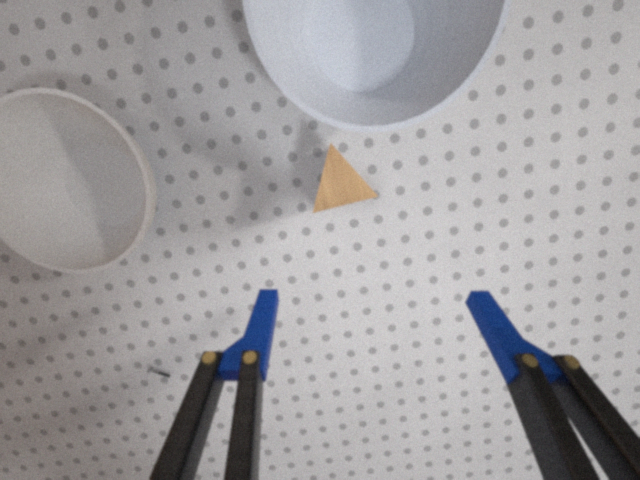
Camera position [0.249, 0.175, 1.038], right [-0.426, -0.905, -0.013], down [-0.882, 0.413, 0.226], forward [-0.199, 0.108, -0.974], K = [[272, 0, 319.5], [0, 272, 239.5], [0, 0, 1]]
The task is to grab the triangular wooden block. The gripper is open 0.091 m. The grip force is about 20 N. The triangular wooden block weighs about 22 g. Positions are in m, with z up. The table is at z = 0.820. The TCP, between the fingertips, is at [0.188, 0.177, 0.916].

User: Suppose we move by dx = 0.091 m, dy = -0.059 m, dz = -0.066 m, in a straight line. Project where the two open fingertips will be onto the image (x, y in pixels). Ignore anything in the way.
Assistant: [312, 92] and [457, 92]

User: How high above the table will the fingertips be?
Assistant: 0.030 m

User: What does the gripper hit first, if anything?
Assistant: The bowl

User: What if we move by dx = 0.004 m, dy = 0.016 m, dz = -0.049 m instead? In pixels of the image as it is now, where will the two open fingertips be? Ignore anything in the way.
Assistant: [265, 269] and [403, 269]

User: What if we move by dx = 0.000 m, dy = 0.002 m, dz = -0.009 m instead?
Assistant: [277, 289] and [453, 291]

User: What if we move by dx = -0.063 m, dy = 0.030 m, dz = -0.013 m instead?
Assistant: [286, 395] and [441, 397]

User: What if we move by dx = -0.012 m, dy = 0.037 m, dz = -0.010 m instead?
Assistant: [230, 332] and [398, 334]

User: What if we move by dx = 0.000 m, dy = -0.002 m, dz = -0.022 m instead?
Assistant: [288, 277] and [451, 278]

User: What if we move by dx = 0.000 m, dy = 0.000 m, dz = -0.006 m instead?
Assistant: [280, 290] and [461, 291]

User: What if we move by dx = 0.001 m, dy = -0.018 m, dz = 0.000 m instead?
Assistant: [311, 278] and [503, 279]

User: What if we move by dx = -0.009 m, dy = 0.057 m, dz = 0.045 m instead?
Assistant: [125, 435] and [385, 439]
